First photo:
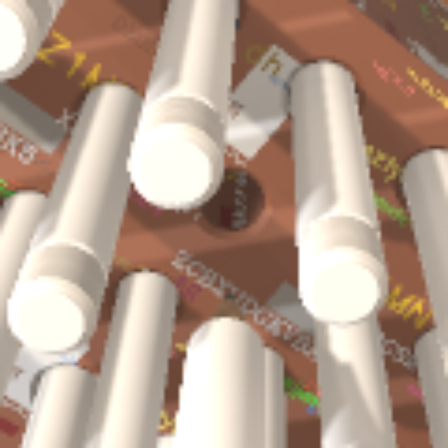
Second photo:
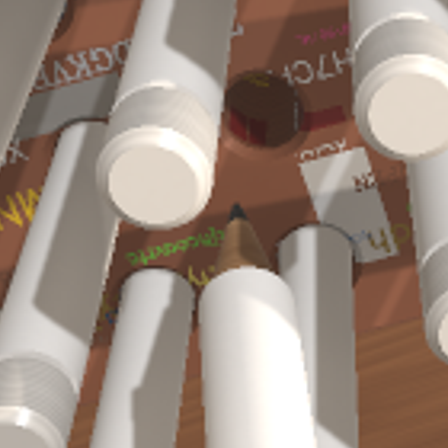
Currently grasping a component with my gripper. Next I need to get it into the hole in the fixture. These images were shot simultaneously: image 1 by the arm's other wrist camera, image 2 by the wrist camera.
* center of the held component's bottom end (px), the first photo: [230, 295]
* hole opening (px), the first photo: [231, 204]
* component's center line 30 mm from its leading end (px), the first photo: [221, 411]
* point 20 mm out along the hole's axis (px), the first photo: [226, 274]
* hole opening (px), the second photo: [262, 116]
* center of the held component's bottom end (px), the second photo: [236, 206]
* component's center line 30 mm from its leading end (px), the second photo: [256, 406]
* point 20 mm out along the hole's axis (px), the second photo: [255, 202]
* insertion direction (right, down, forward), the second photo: [-0.08, -0.54, 0.84]
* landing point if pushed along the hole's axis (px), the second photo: [245, 110]
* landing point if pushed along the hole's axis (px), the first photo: [235, 216]

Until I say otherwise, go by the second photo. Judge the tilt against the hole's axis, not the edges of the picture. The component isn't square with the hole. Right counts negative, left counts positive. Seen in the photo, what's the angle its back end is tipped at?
-6°

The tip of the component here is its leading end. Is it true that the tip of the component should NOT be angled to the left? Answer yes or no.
yes

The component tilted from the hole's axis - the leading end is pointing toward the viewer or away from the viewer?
toward

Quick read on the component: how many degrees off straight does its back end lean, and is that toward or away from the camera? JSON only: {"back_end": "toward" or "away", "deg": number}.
{"back_end": "away", "deg": 3}

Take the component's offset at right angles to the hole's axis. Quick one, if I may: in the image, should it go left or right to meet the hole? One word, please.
right

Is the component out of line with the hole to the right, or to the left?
left

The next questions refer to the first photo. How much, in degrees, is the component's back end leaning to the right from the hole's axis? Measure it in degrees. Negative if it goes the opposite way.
0
